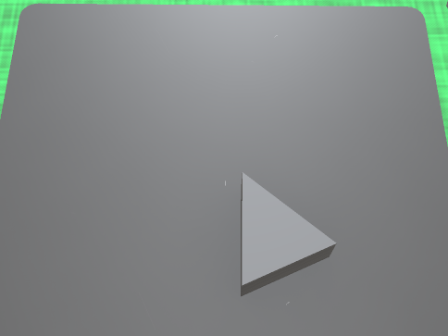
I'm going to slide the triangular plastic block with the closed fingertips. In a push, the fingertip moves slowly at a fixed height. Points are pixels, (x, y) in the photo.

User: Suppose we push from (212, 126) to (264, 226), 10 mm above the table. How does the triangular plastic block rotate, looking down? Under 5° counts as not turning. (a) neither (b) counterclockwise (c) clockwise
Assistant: a
